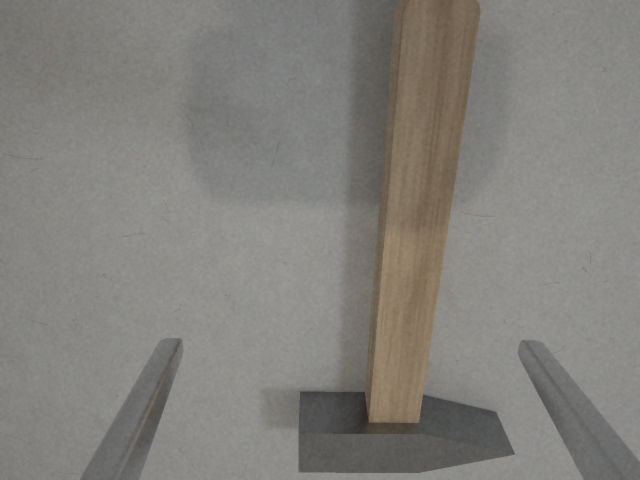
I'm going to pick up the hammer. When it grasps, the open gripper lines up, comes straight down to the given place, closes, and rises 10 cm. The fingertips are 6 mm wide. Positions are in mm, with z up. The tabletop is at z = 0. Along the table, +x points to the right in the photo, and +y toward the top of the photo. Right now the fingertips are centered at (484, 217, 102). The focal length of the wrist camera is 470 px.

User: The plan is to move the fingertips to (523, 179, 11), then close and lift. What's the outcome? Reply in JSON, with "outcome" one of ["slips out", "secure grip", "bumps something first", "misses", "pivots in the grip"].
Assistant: {"outcome": "pivots in the grip"}

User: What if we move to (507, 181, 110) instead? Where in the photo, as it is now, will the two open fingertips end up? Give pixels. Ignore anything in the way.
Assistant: (278, 466) and (589, 467)
